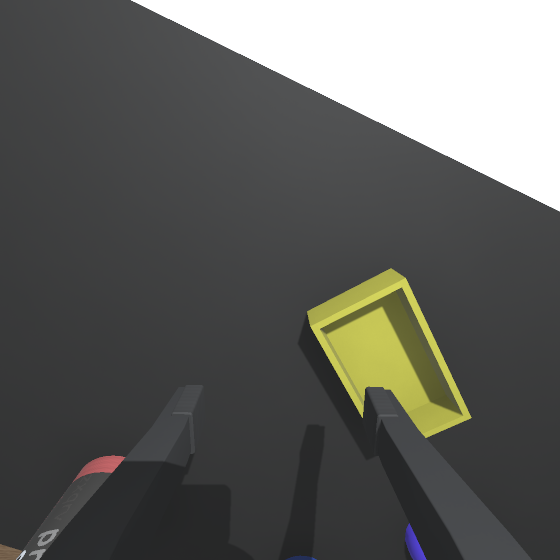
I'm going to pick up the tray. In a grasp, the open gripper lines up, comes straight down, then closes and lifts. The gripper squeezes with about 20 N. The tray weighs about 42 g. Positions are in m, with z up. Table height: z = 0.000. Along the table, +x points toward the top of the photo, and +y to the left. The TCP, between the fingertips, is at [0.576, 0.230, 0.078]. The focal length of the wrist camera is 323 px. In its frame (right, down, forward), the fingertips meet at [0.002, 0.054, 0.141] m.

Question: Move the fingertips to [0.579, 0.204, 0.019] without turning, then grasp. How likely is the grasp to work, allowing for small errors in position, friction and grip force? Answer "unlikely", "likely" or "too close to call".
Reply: likely

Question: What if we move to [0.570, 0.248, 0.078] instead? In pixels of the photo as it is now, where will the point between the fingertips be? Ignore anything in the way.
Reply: [245, 416]

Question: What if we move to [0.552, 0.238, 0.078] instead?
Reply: [267, 451]

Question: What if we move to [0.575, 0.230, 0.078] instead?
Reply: [284, 407]
